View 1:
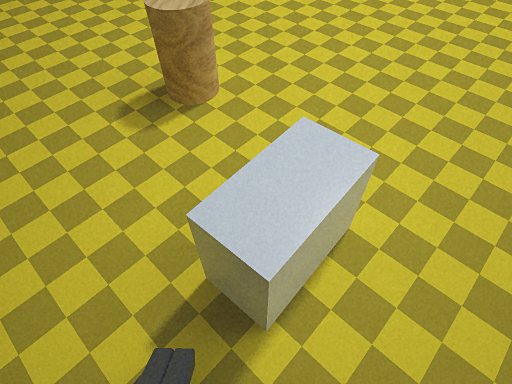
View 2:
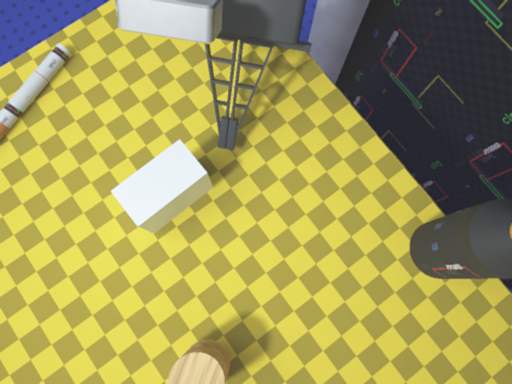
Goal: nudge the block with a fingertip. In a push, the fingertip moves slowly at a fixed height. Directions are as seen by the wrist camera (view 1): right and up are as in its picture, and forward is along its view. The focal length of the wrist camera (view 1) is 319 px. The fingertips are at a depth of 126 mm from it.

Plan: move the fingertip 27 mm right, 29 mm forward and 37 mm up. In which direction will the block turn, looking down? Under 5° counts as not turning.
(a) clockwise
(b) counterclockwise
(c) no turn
a
